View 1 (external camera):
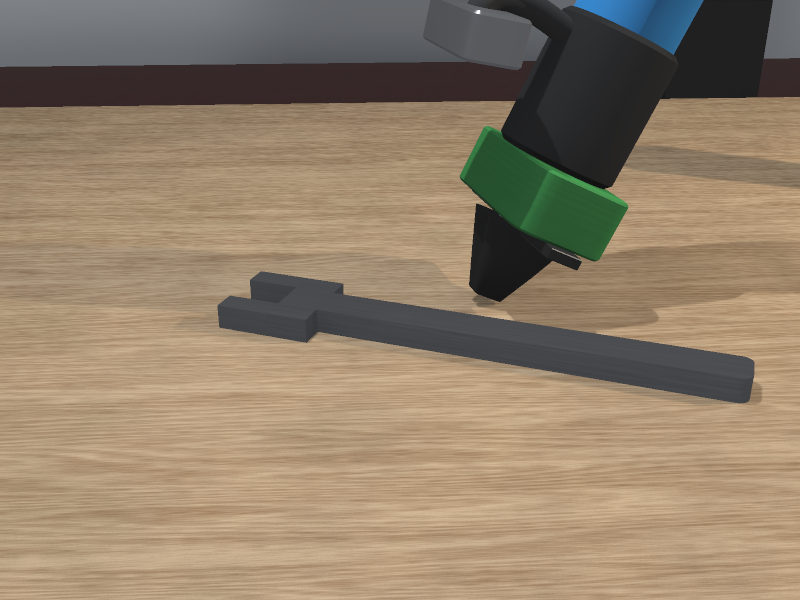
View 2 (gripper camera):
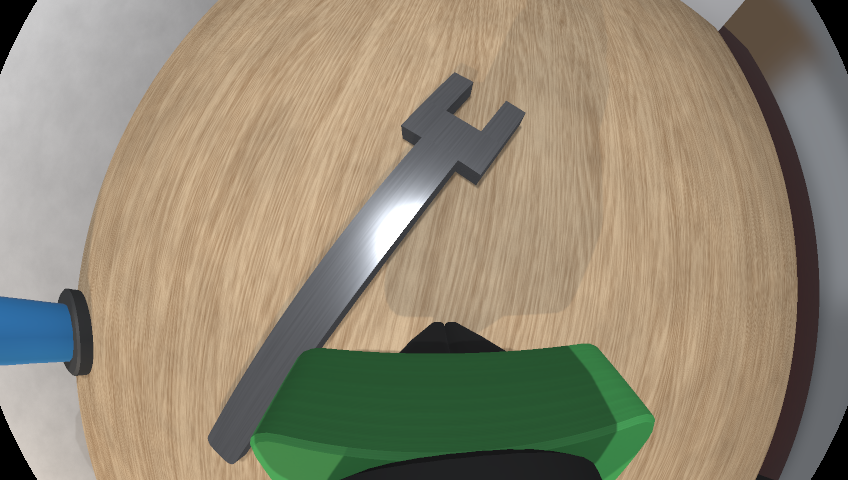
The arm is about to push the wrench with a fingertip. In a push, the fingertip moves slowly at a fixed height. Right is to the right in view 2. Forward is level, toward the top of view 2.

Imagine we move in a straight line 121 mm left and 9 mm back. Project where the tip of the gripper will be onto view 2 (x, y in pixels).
[224, 335]

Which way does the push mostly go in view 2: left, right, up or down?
left

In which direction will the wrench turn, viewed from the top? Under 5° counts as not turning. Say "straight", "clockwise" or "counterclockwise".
clockwise
